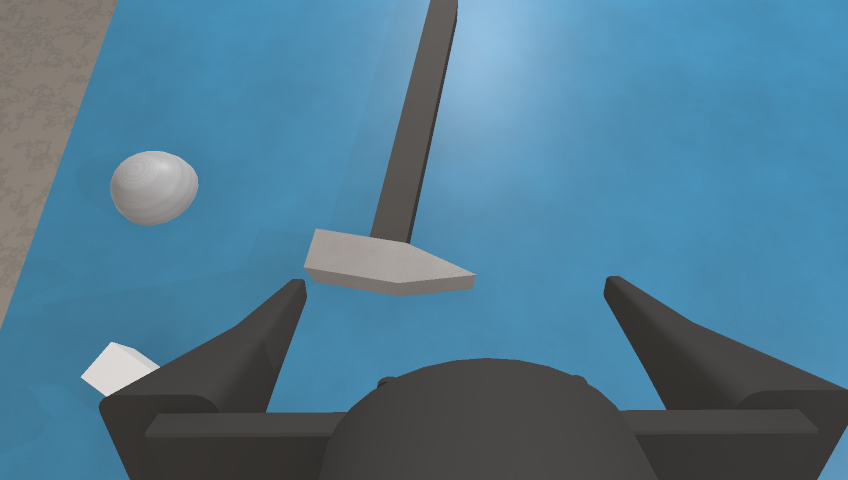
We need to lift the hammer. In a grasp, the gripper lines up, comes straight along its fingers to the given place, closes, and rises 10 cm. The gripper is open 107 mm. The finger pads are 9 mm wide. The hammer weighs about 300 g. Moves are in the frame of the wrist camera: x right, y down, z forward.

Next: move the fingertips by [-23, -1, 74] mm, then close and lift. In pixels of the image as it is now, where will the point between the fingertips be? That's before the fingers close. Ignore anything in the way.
[401, 269]

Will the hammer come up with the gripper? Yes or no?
Yes
